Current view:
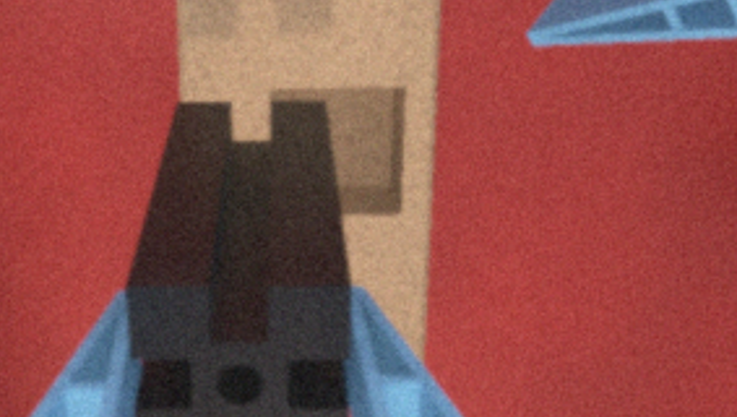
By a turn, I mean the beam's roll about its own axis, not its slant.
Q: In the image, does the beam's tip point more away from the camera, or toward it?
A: Away
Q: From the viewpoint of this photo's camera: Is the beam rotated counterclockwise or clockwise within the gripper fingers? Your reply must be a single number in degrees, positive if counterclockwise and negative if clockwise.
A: 0
